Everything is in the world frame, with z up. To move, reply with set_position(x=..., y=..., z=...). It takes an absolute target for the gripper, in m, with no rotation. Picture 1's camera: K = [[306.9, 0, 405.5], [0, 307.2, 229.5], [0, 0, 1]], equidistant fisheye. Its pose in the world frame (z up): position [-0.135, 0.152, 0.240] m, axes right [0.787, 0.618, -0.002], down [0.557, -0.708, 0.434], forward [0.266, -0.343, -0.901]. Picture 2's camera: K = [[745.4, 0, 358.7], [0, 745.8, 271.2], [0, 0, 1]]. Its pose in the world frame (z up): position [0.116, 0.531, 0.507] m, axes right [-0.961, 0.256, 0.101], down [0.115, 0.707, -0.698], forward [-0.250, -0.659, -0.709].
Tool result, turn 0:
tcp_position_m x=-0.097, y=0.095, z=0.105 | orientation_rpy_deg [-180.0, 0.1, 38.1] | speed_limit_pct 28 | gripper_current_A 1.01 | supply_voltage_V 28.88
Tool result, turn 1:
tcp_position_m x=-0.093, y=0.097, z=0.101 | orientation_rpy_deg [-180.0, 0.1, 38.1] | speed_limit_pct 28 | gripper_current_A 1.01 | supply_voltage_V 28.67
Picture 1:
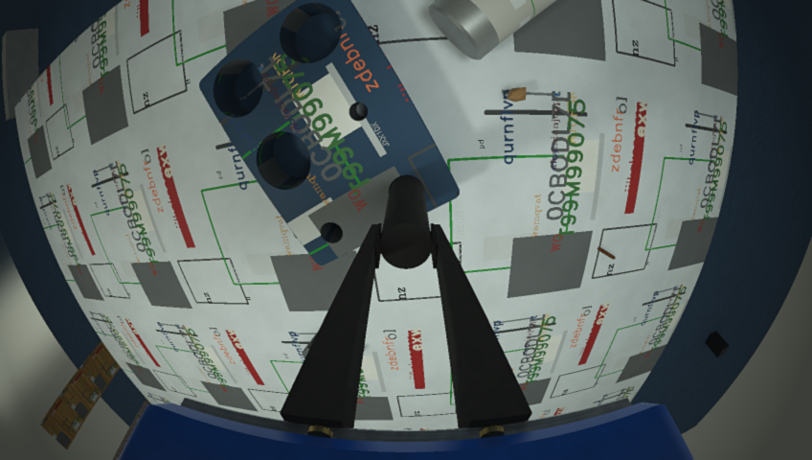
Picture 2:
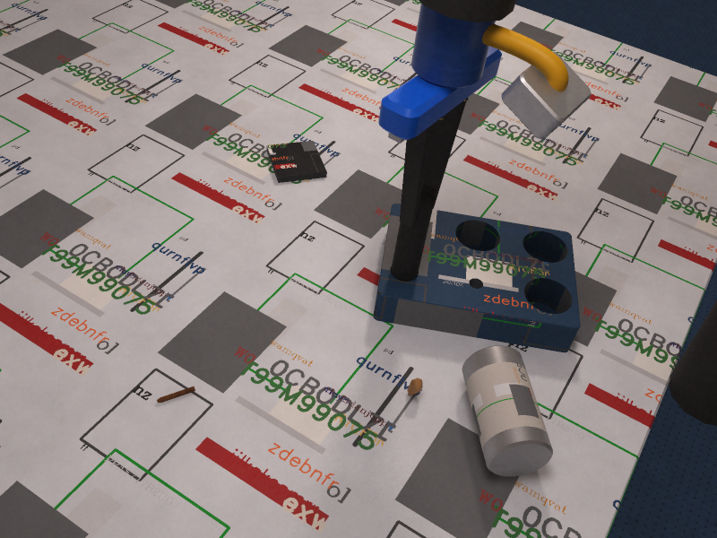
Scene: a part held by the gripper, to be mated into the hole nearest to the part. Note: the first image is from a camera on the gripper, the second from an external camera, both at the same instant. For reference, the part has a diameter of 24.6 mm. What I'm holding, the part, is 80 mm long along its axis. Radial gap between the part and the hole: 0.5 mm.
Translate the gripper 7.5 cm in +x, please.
set_position(x=-0.018, y=0.097, z=0.101)
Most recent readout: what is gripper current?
1.01 A
